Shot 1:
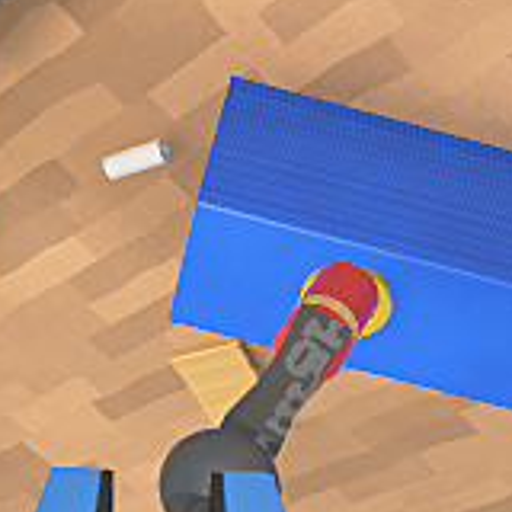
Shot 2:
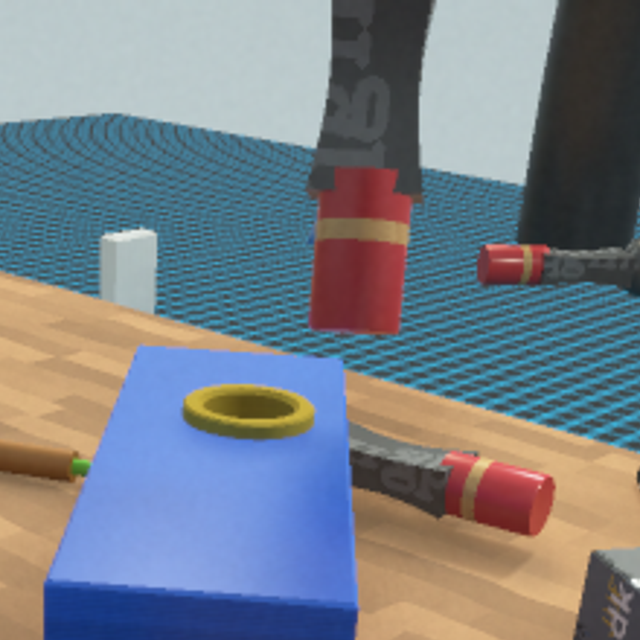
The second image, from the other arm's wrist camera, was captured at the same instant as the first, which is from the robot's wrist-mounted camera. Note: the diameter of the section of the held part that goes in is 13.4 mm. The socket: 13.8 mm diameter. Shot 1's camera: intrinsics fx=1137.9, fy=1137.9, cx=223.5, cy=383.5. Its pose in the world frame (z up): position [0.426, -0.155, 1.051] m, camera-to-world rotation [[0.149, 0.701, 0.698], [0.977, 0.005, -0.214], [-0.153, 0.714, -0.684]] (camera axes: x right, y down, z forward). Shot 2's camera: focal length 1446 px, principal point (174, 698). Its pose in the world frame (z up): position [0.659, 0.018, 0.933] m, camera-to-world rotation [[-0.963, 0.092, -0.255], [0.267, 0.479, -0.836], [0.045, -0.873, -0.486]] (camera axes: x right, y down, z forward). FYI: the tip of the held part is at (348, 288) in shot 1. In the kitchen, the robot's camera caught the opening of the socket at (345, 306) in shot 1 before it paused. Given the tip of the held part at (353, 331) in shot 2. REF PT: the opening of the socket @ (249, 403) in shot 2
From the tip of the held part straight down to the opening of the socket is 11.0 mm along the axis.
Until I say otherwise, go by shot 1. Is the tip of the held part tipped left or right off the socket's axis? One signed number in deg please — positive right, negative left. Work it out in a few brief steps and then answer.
Tip at (348, 288)
50 mm back along its center line: (243, 451)
If it were straight, that would be at (325, 482)
The difference has a component of 85.1 px left
At about 5.9 px/mm, that's 85.1 / 5.9 = 14.4 mm
Its rear end leans asin(14.4 / 50) = 17° that way, so its tip points right
=> 17

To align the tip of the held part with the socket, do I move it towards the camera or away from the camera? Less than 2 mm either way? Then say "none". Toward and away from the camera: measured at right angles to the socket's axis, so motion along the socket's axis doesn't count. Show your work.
Shot 1: tip at (348, 288), socket at (345, 306)
Shot 2: tip at (353, 331), socket at (249, 403)
Let g be the gap along the axis, d the offset away from shot 1's camera, and s the offset to the right in shot 1
s ≈ 0.3 mm
In shot 1 it looks -3.5 mm out along the axis: 0.67 g + 0.74 d = -3.5
In shot 2 it looks 11.2 mm out along the axis: 0.95 g - 0.05 d - 0.29 s = 11.2
Solving: g = 11.1 mm, d = -14.8 mm
=> Away

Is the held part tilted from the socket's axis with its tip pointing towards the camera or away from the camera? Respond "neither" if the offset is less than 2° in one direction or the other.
Away
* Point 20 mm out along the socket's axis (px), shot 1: (337, 371)
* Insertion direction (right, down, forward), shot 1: [0.15, -0.71, 0.68]
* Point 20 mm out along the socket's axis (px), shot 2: (258, 267)
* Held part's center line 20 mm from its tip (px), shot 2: (365, 189)
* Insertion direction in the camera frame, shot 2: [-0.04, 0.87, 0.49]
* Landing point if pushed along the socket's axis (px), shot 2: (345, 404)
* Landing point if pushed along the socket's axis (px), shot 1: (352, 253)
